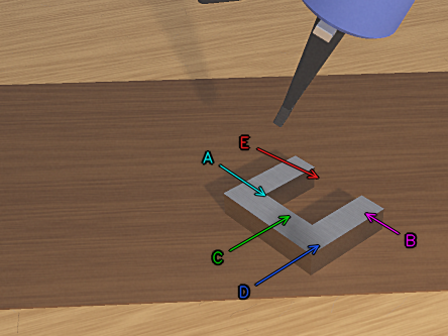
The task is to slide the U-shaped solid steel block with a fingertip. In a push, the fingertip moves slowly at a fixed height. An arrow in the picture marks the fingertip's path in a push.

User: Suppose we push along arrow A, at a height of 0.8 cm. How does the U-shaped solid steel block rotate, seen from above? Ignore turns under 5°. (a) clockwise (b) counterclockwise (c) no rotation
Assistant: c
